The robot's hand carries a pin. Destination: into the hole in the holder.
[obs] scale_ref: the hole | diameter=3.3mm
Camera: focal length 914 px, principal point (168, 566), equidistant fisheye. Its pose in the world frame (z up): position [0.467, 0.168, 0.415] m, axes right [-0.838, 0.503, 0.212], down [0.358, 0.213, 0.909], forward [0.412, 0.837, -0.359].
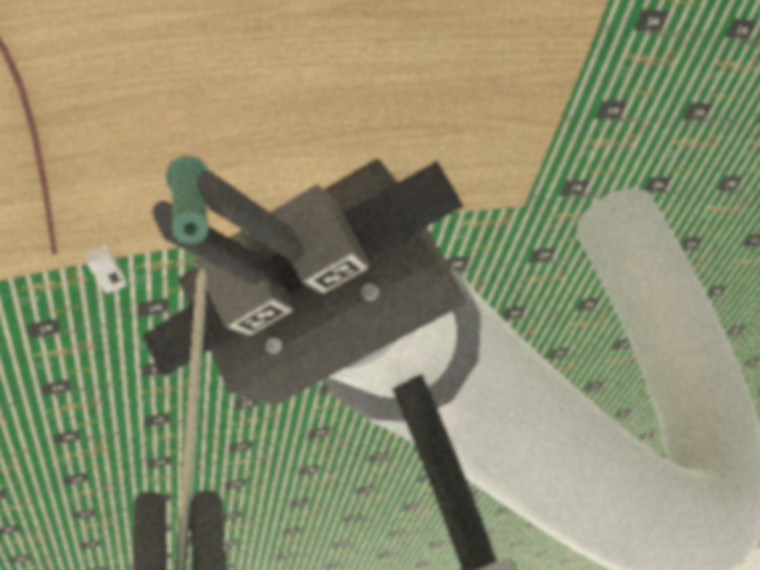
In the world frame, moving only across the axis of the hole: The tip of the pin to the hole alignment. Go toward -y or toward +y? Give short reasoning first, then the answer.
Move to the right ≈ -2.0 mm, along [-0.87, 0.45, 0.19]
Move away from the viewer ≈ 4.3 mm, along [0.49, 0.81, 0.33]
y: -2.0 × 0.45 + 4.3 × 0.81 = 2.6 mm
=> +y
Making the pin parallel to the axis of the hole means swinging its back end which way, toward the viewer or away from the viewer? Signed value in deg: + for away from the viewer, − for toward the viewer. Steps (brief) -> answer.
If it were straight, the pin would be seen about 31° from end-on
It's seen about 43° from end-on
Its back end leans 43 - 31 = 12° away from the viewer, so its tip points toward the viewer
=> -12
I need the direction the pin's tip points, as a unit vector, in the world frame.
[-0.18, 0.25, -0.95]
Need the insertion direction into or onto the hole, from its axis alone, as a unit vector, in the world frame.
[0.00, 0.38, -0.92]
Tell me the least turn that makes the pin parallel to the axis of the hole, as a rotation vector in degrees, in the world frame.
[8, -9, -4]
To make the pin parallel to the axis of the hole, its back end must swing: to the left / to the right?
Right
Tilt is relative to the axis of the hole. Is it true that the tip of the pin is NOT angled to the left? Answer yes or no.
yes
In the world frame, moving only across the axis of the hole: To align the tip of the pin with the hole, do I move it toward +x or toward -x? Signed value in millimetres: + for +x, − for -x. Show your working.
Move to the right ≈ -2.0 mm, along [-0.87, 0.45, 0.19]
Move away from the viewer ≈ 4.3 mm, along [0.49, 0.81, 0.33]
x: -2.0 × -0.87 + 4.3 × 0.49 = 3.8 mm
=> +3.8
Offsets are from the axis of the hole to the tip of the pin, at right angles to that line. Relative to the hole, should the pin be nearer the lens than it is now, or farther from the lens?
Farther
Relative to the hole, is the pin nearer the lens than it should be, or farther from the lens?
Nearer
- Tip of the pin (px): (202, 268)
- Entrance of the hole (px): (190, 228)
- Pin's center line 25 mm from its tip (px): (196, 360)
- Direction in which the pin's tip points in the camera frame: [0.07, -0.88, 0.48]
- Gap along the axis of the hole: 24.9 mm
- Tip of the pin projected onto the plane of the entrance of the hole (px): (198, 211)
